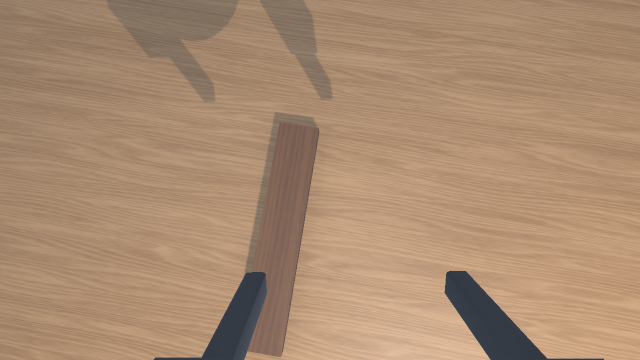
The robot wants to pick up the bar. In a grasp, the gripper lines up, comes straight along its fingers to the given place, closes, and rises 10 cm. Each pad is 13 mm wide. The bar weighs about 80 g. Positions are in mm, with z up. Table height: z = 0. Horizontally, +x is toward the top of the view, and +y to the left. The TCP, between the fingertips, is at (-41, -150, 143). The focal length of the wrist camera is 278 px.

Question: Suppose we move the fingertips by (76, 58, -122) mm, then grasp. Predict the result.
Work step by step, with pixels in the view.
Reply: Open fingertips: (237, 175) and (328, 173)
Their height above the table: 21 mm
Way in: clear.
Between the pads: nothing. They close 4 mm short of it.
Answer: The fingers miss it, and close on air.
